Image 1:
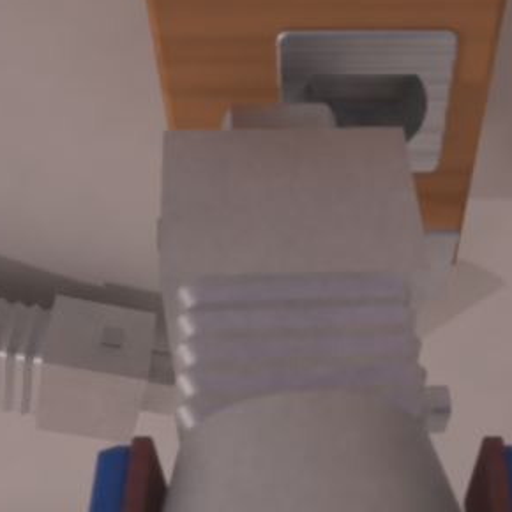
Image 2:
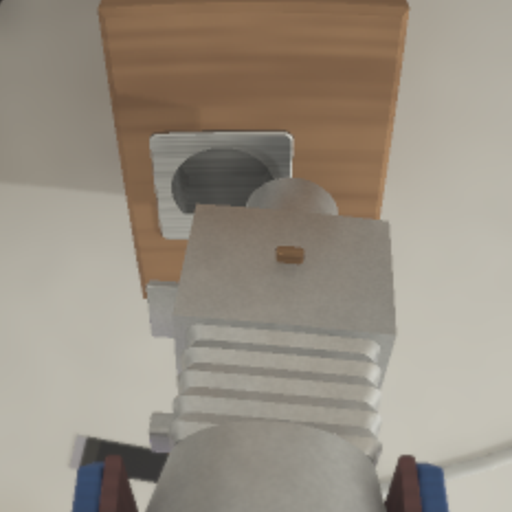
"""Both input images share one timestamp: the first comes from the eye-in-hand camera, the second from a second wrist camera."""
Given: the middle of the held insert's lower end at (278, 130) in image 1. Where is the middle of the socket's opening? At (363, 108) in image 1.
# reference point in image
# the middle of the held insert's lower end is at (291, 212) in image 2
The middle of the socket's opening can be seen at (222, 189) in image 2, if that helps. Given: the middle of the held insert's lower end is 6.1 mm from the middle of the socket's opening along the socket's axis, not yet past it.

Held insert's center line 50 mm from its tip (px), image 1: (300, 400)
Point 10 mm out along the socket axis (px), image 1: (365, 151)
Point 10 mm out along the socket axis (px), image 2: (221, 222)
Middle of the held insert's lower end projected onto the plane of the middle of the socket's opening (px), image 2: (290, 192)
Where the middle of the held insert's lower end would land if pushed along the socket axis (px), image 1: (279, 104)
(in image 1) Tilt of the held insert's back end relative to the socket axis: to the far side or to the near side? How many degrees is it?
Far side, 0.5 deg
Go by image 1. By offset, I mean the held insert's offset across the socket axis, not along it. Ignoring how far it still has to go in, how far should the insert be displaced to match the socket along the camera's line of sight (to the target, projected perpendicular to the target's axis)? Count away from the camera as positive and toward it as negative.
+1 mm
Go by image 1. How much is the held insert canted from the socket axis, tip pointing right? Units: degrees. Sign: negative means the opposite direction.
-4.4
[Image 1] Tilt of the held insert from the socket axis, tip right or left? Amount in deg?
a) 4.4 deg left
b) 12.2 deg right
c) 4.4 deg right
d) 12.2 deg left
a
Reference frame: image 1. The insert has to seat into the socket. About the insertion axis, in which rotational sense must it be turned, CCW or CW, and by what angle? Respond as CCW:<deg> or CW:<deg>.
CCW:2.5
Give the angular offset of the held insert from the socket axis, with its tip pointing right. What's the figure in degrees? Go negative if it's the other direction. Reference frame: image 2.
4.4
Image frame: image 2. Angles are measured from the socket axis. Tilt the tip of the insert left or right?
Left
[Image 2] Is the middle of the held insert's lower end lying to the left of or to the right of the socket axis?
Right
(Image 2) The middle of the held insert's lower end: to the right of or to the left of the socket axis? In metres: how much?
Right, 0.013 m
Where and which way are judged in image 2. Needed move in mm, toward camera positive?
1 mm
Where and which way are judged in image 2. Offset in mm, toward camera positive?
-1 mm
